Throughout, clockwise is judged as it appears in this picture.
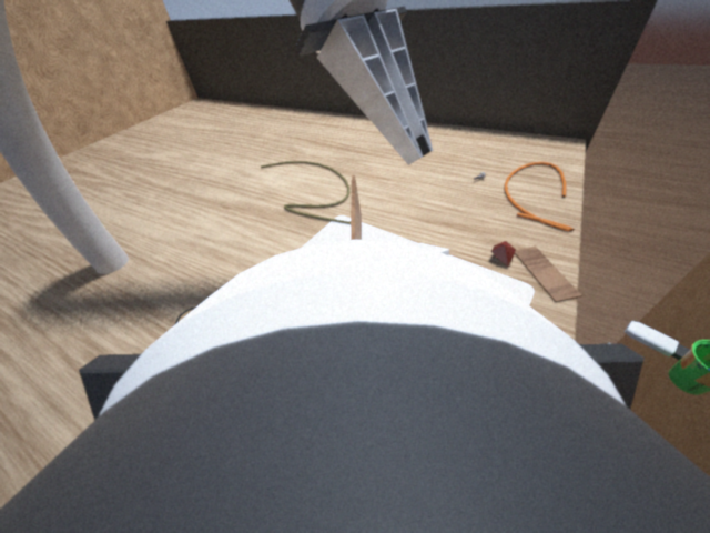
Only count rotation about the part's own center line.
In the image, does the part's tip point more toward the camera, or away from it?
away
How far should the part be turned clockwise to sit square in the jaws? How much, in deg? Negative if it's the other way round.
7
